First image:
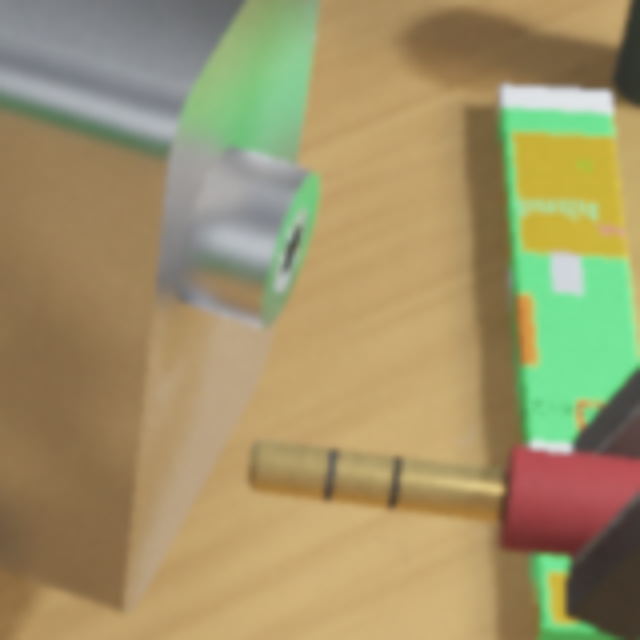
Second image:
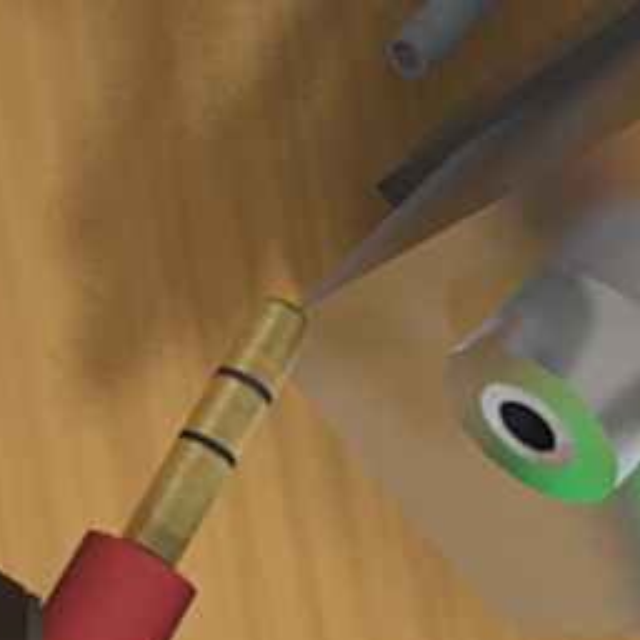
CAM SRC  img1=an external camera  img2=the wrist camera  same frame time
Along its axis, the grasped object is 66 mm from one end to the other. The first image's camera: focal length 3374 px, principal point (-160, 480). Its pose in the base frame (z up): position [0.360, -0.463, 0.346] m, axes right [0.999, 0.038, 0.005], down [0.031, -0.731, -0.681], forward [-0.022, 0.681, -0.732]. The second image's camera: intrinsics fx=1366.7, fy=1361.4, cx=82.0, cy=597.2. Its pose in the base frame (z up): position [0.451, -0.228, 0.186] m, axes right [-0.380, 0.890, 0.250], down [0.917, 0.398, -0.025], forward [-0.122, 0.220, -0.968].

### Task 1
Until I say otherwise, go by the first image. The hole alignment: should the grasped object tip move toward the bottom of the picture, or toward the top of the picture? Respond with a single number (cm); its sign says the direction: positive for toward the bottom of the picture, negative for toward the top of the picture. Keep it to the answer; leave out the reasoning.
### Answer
-2.54
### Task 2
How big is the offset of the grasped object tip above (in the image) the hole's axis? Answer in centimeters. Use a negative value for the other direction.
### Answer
-2.54
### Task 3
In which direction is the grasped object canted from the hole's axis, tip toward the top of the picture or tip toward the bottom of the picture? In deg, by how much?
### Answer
11 deg down
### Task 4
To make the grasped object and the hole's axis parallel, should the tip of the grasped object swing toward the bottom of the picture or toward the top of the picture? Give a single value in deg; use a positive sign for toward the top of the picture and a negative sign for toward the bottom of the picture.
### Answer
11
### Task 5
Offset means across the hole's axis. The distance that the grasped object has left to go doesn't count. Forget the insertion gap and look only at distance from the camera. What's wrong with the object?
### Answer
Too close to the camera.
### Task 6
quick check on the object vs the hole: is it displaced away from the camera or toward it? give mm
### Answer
toward the camera, 5.9 mm
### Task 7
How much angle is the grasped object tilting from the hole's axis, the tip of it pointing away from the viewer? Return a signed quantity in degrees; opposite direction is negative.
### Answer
-11
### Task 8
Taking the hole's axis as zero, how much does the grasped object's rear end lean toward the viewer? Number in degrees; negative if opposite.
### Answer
-11
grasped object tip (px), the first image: (248, 464)
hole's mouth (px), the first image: (290, 250)
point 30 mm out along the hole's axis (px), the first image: (534, 327)
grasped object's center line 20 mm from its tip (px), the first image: (420, 486)
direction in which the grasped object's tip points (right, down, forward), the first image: [-0.99, -0.13, 0.11]
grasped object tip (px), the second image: (286, 311)
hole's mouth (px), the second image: (527, 426)
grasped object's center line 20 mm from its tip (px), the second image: (190, 477)
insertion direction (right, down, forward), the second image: [0.70, -0.69, 0.20]
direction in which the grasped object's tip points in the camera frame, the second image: [0.50, -0.86, 0.15]
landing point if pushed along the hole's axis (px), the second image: (315, 283)
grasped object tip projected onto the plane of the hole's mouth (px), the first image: (213, 452)
